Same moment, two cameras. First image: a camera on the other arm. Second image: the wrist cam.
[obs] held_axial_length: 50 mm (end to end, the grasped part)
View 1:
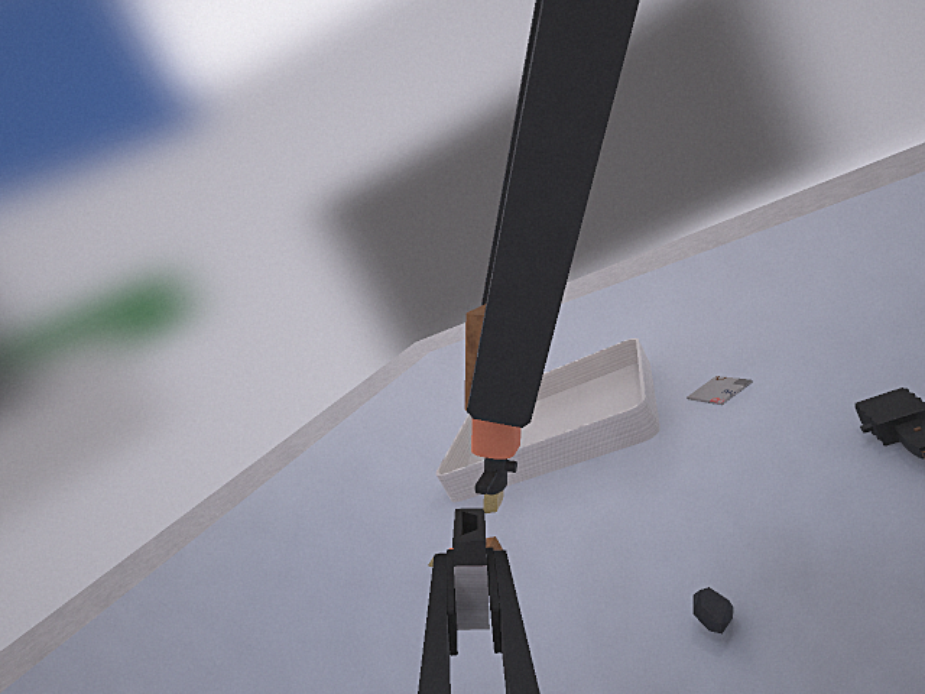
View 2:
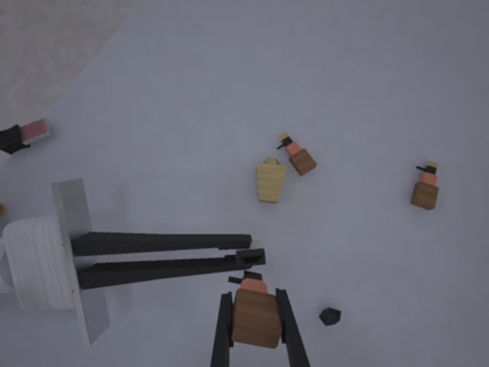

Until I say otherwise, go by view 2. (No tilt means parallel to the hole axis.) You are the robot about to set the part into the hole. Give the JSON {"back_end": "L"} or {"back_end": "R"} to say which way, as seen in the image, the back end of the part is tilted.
{"back_end": "L"}
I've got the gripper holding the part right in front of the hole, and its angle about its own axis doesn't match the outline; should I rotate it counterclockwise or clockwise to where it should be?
Rotate it 16.5° counterclockwise.
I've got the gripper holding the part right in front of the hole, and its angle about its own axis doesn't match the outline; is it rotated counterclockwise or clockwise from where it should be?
It's rotated 16.5° clockwise from where it should be.
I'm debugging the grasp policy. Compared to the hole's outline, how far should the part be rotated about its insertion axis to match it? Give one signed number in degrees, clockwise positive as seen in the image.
-16.5°
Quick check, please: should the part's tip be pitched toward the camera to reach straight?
No
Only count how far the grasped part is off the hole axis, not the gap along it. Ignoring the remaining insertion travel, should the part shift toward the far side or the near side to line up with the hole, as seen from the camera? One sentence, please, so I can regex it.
It should shift toward the near side.
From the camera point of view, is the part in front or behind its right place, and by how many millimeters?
Behind, 6.6 mm
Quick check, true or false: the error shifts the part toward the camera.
False
